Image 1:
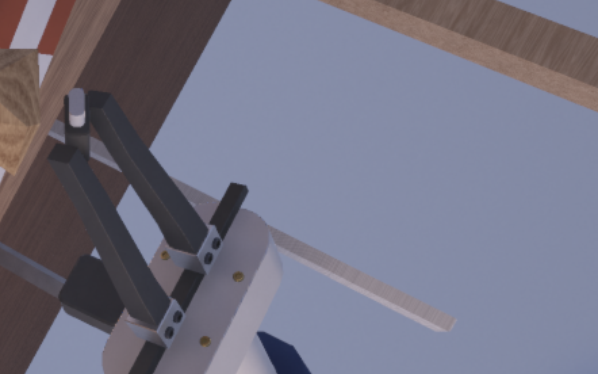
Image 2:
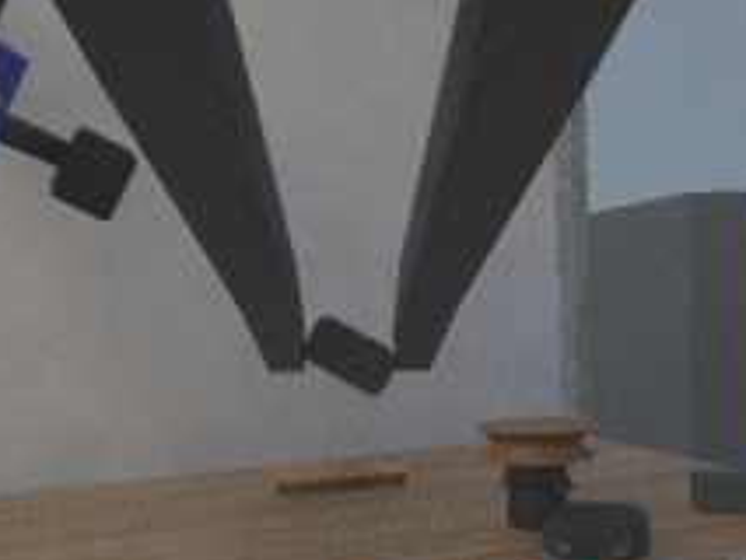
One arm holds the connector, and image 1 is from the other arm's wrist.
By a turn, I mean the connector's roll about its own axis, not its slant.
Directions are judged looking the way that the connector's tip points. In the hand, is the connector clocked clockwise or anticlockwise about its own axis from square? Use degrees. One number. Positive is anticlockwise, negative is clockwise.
-29.9
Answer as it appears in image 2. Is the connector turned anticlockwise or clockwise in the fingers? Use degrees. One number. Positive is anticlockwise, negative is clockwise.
-29.9
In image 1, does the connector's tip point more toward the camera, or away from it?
toward
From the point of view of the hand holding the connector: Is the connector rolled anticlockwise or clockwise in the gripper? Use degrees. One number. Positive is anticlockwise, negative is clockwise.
-29.9
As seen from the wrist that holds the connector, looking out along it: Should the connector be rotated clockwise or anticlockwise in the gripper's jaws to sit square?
anticlockwise
